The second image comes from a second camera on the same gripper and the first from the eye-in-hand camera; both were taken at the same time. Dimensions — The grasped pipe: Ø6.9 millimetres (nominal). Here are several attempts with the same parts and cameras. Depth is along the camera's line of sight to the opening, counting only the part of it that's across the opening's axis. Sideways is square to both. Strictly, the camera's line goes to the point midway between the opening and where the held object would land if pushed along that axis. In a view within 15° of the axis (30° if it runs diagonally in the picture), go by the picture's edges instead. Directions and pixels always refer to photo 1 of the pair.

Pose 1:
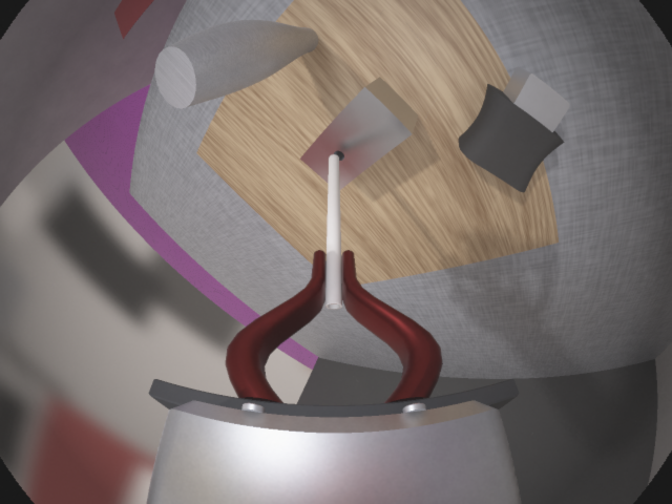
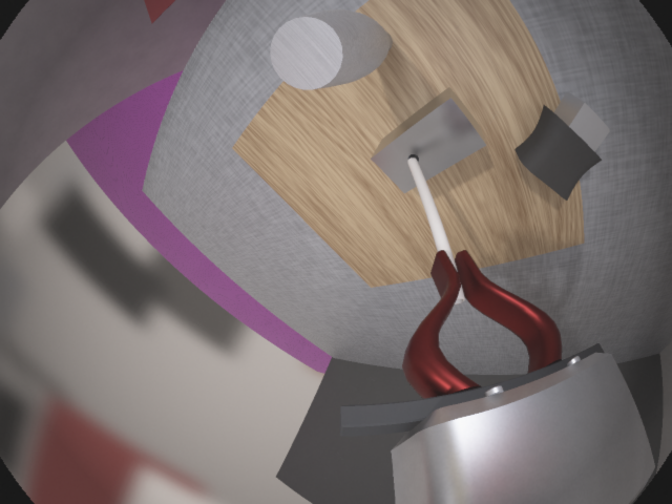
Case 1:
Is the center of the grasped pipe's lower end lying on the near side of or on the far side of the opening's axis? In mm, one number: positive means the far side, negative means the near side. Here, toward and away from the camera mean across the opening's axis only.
-2.0
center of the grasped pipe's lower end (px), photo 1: (333, 158)
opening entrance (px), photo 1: (339, 155)

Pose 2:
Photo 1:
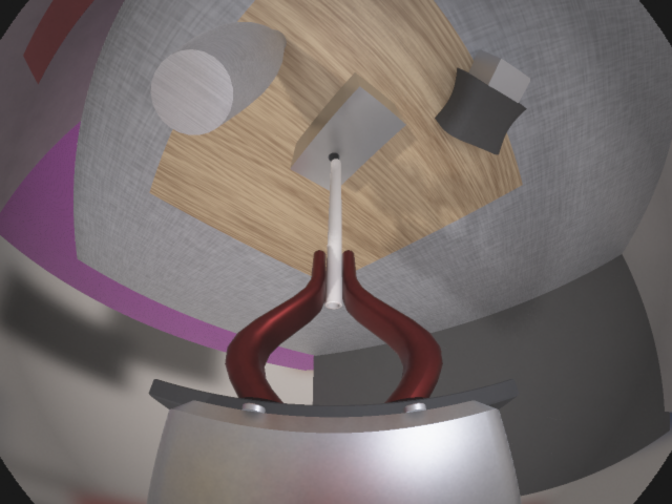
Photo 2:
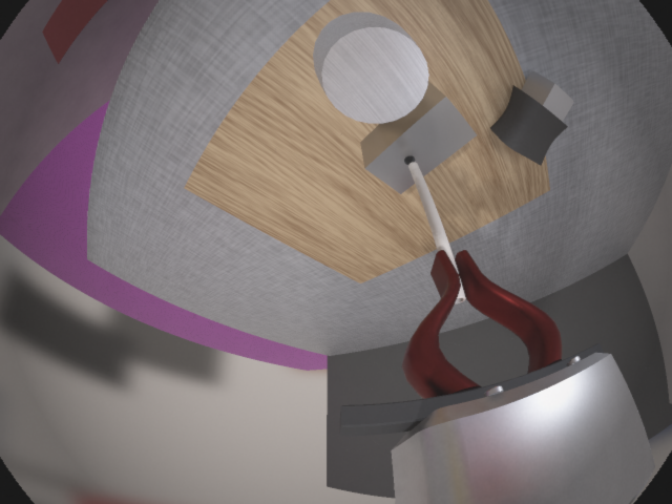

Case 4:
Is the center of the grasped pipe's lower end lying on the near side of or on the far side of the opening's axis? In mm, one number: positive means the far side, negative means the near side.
0.7

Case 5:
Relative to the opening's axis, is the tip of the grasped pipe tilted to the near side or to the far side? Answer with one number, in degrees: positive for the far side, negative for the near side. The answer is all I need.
2
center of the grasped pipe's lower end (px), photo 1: (336, 163)
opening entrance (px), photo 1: (334, 157)

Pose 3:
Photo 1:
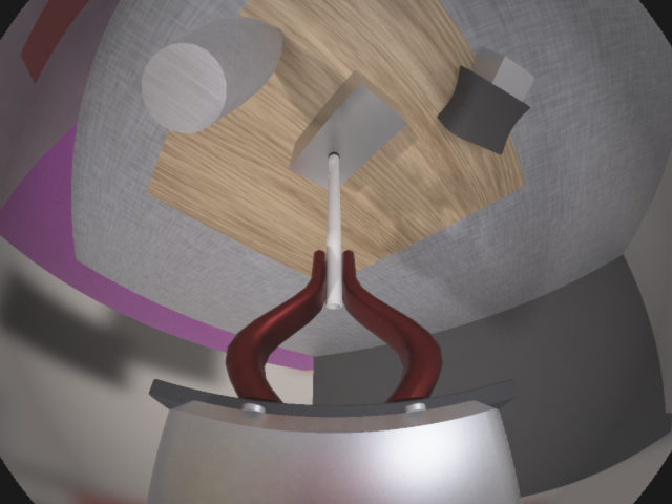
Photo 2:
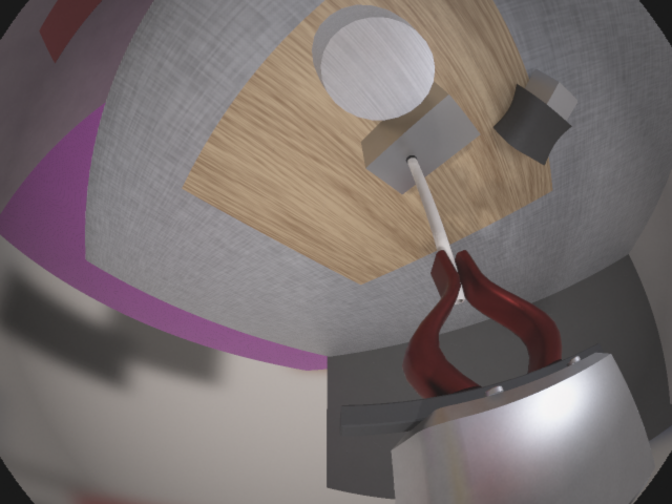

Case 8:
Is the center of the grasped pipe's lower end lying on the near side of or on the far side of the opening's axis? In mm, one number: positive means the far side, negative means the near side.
0.0

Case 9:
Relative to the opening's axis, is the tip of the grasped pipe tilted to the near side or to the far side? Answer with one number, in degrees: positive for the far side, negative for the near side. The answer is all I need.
0
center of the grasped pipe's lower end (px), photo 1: (333, 158)
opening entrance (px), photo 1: (333, 156)

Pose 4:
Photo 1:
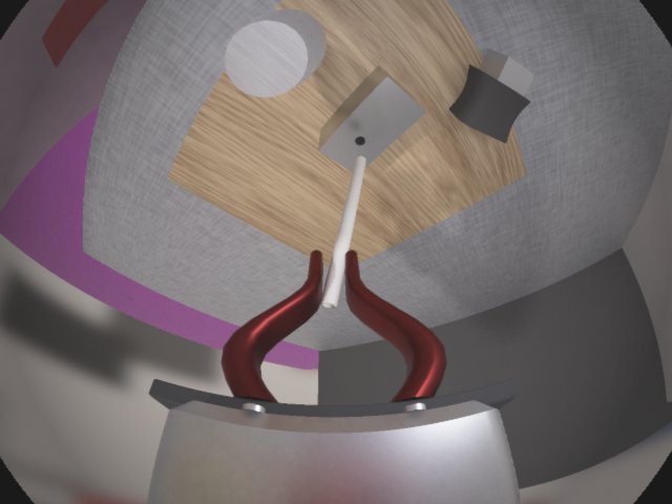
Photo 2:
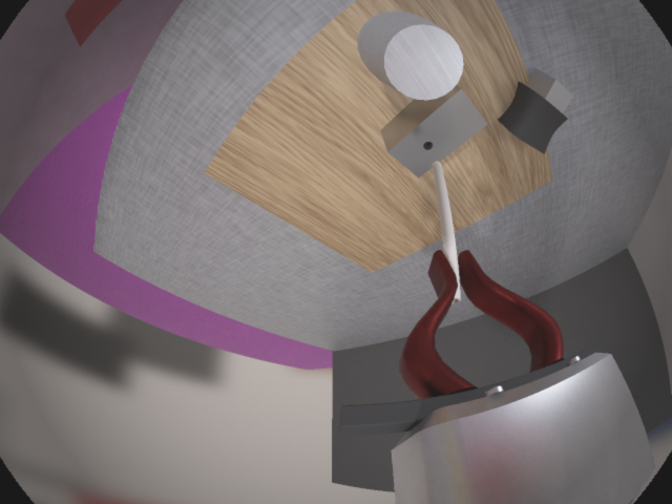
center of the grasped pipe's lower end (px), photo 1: (361, 160)
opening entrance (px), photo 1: (360, 141)
